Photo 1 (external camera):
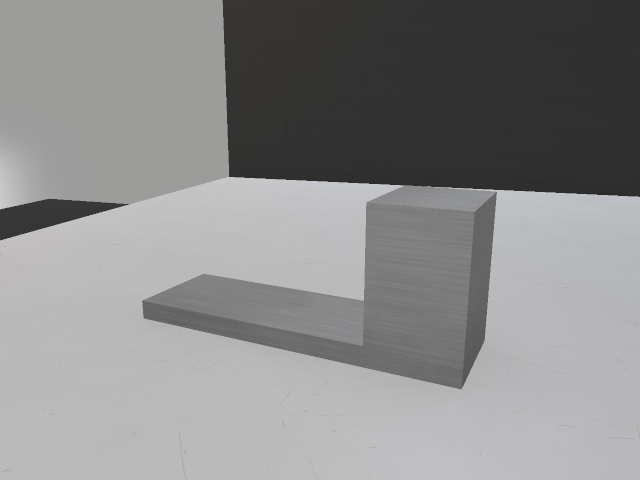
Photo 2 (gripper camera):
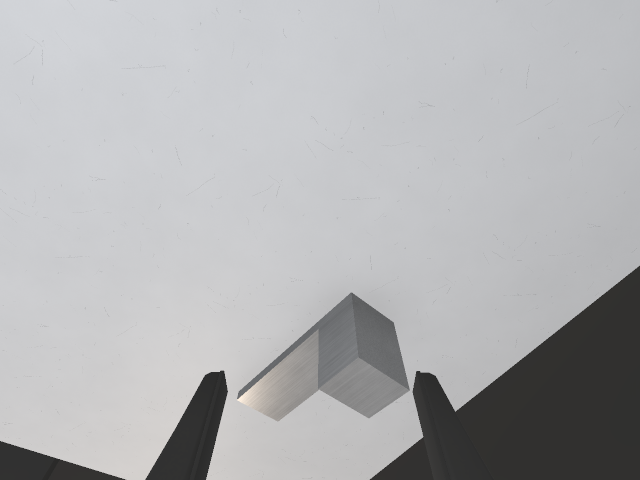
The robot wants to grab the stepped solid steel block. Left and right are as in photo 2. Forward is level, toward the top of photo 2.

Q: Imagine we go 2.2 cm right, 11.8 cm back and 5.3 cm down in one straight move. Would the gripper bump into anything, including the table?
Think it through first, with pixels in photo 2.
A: Path of the gripper's tip: [320, 381] to [358, 445]
Height above the table: 17.2 cm to 11.8 cm
Nothing is in the way.
Answer: No
